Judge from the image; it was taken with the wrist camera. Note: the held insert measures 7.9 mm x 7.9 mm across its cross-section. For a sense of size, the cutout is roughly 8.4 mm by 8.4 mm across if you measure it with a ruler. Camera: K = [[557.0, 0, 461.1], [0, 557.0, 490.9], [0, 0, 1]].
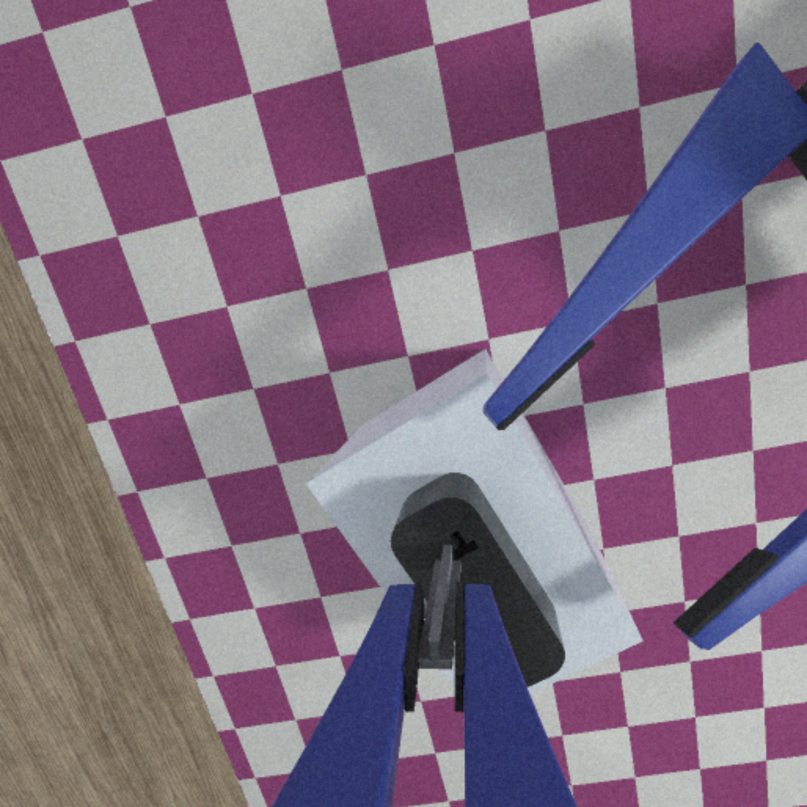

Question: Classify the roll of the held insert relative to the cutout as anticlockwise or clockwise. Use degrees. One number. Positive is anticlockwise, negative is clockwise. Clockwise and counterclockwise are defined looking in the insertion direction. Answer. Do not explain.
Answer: -31
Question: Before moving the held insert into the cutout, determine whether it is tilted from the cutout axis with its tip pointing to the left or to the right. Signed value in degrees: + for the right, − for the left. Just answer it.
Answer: 0
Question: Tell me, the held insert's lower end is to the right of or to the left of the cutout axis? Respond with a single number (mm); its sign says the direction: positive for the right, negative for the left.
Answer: -3
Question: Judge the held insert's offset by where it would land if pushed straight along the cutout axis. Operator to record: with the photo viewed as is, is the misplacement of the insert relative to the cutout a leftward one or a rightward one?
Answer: Leftward
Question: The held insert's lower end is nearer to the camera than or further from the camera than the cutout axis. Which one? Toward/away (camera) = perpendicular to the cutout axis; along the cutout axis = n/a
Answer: Further
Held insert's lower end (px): (448,556)
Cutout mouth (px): (460,543)
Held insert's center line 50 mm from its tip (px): (435,651)
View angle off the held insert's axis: 26 degrees
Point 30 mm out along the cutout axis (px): (456,590)
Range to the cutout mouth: 17.4 cm
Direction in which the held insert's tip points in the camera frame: [0.04, -0.32, 0.95]
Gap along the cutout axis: 1 mm
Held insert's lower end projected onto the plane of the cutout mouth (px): (448,553)
